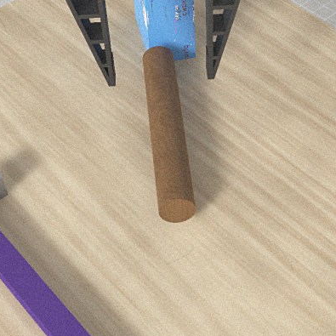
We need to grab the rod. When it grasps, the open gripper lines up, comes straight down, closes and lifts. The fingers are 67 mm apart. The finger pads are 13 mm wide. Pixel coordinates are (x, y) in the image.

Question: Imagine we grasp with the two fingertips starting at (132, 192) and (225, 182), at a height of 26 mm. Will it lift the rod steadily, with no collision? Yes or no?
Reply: No
